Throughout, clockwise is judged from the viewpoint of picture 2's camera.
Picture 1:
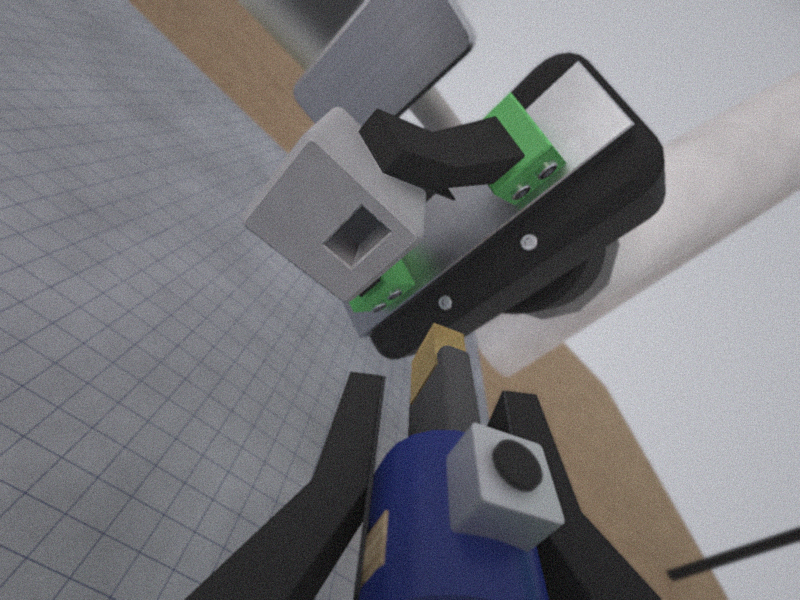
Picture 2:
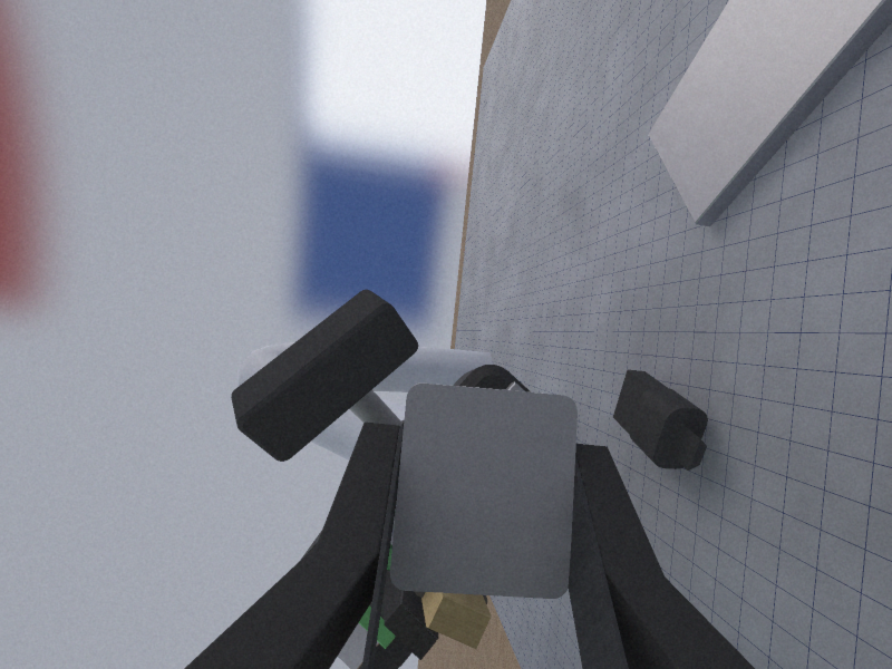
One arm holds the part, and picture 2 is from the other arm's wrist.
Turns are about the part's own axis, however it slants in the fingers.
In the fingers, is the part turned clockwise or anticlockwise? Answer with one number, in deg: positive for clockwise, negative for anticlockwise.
-15.9
